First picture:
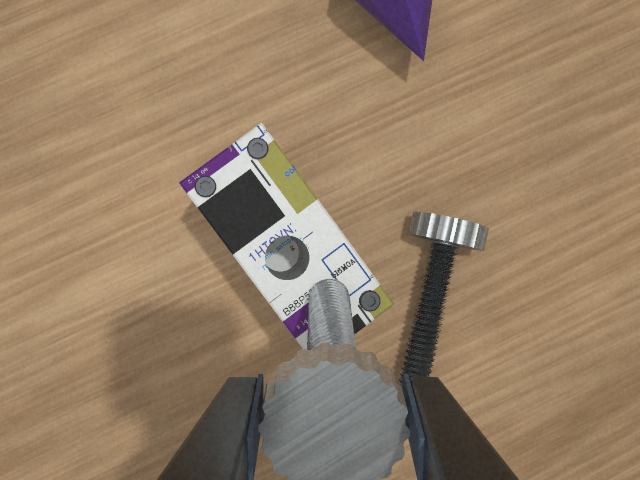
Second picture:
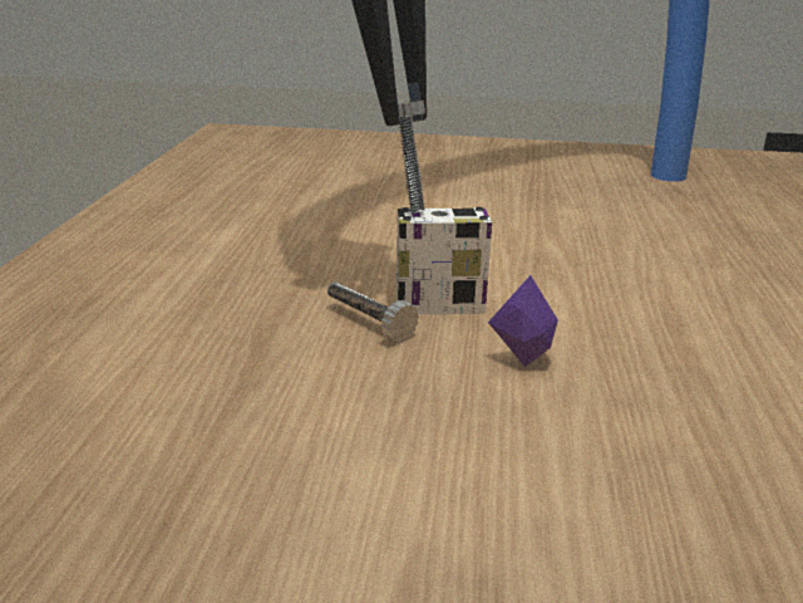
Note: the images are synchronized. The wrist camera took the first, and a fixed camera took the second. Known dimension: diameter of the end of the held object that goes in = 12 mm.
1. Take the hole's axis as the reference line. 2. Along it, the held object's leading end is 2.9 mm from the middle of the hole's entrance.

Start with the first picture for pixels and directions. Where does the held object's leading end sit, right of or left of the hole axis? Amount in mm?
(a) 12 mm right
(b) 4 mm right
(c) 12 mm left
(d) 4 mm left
a
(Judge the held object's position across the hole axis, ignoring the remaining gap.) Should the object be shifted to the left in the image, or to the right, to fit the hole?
It should be shifted to the left.
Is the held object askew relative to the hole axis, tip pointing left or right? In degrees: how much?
5° right
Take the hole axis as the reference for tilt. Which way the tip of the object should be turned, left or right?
It should be turned to the left.
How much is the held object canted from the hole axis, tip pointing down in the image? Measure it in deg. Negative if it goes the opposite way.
-14
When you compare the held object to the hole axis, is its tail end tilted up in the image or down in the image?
Down
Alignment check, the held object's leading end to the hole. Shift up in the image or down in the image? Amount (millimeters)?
11 mm up
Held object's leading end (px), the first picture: [329, 297]
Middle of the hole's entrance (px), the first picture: [287, 257]
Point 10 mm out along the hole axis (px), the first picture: [289, 259]
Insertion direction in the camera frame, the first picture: [-0.09, -0.01, 1.00]
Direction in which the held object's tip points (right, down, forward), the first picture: [0.00, -0.26, 0.97]
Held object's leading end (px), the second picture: [417, 211]
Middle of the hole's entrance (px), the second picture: [439, 213]
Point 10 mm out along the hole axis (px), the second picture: [440, 200]
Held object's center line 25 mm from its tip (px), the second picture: [413, 176]
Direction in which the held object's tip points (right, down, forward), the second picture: [0.14, 0.96, 0.24]
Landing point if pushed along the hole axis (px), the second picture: [417, 215]
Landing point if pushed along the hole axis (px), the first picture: [328, 296]
